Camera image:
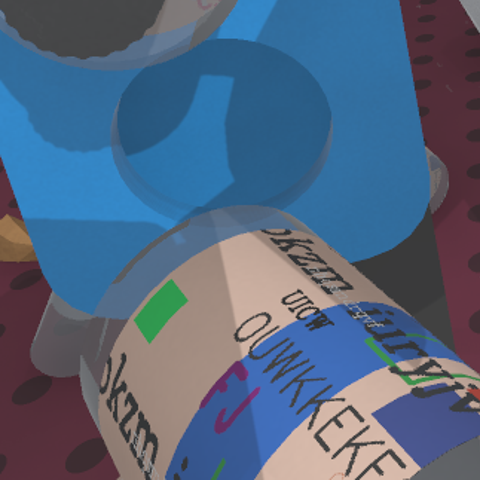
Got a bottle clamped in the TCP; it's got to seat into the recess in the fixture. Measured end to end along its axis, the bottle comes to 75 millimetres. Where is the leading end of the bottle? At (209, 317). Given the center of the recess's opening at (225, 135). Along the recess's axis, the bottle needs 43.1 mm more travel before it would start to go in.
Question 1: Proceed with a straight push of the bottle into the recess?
Not yet. Swing the bottle's tail end 24.7 deg to the left and 10.1 deg away from the viewer, pivoting on its leading end. Then guide it straight in.
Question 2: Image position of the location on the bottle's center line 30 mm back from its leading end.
(324, 462)
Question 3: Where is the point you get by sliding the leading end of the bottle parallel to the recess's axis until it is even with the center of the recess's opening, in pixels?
(233, 145)
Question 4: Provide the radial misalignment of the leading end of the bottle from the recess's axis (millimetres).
2 mm
